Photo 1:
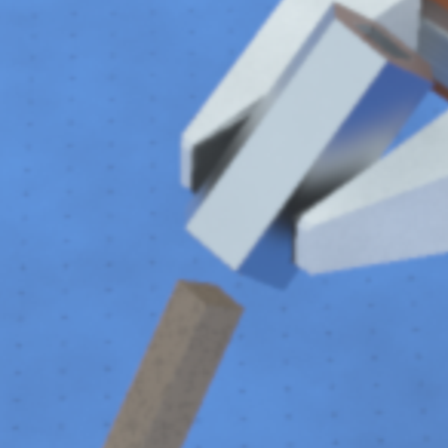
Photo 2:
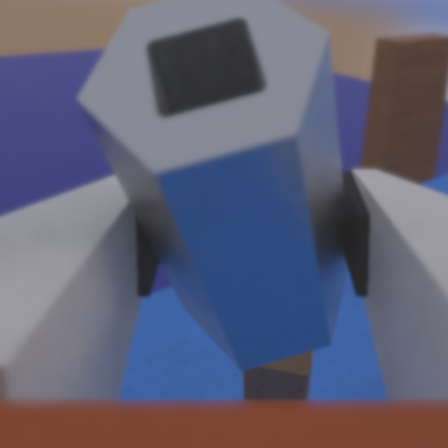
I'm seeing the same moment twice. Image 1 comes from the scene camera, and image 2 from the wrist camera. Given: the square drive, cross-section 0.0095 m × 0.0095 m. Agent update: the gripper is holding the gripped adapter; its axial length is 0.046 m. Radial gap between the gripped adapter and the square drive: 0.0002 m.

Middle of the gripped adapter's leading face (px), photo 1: (233, 250)
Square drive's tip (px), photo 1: (211, 294)
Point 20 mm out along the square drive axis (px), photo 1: (256, 194)
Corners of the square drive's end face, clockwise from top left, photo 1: (176, 278), (216, 283), (246, 309), (205, 305)
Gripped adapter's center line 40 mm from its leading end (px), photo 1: (365, 67)
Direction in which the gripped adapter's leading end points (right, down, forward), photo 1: [-0.59, 0.80, 0.14]
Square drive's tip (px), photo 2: (280, 337)
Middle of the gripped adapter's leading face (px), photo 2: (267, 285)
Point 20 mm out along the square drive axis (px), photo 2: (284, 255)
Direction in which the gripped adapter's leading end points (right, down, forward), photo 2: [0.14, 0.68, 0.72]
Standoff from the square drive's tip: 10 mm
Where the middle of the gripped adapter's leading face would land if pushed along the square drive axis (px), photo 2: (266, 324)
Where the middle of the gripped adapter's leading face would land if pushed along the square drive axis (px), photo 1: (211, 299)
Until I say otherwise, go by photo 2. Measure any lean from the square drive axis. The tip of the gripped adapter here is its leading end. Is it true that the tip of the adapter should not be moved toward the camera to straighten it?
No
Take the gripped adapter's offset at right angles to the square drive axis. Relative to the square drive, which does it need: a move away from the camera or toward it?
toward
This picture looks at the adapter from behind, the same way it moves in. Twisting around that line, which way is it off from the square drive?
Counterclockwise.
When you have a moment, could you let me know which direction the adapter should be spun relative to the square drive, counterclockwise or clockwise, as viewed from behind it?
Clockwise
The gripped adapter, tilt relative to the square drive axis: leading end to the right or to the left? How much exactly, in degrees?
Right, 8°
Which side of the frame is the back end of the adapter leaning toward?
Left
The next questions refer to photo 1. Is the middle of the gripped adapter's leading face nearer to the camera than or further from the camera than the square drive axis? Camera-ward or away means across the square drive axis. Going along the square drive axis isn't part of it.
Nearer
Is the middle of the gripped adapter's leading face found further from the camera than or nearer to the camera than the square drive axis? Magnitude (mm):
Nearer, 3 mm
